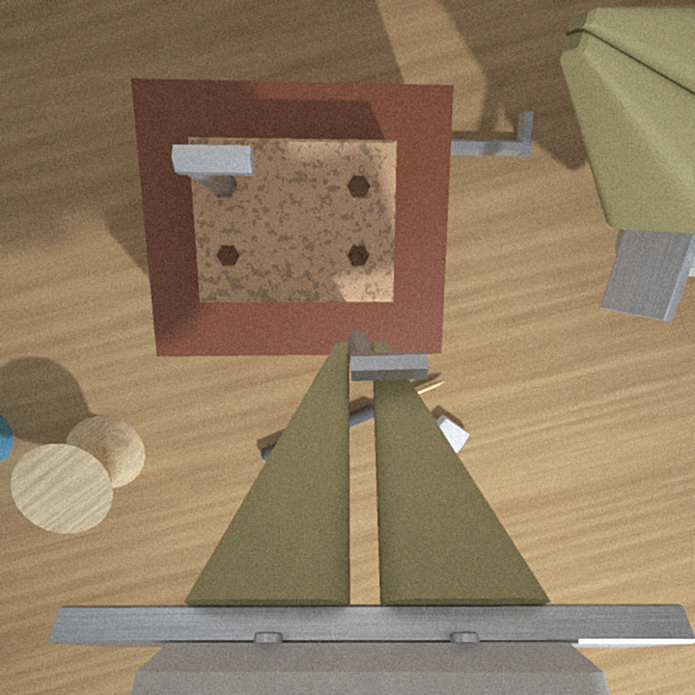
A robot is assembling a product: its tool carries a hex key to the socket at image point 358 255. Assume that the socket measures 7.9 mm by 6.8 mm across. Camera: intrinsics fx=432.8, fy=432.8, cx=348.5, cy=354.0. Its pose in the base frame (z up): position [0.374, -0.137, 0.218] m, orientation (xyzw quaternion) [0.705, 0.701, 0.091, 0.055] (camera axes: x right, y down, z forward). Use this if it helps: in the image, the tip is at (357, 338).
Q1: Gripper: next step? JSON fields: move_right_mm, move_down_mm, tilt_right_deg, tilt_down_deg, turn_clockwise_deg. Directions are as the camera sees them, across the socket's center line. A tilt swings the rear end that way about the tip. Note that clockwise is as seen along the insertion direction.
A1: {"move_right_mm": 0.7, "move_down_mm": -27.5, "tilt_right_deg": 1, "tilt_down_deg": 0, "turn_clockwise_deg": 1}

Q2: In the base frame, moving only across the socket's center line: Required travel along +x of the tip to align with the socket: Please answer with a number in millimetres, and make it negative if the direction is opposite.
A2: -27.5

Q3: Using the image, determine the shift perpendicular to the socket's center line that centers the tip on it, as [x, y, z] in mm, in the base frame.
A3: [-27.5, 0.7, 0.0]

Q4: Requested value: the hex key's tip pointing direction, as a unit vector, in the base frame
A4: [0.00, 0.02, -1.00]

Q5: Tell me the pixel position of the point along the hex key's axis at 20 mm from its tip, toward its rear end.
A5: (360, 349)

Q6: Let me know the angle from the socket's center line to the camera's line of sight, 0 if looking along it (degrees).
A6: 4

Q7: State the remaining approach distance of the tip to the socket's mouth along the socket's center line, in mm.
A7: Hard to tell from nearly end-on: roughly 0 to 12 mm. A look from the side would settle it.

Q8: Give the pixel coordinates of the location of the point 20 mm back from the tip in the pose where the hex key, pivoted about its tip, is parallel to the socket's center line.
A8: (361, 349)

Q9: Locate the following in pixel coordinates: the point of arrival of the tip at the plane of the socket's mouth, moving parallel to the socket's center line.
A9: (356, 336)
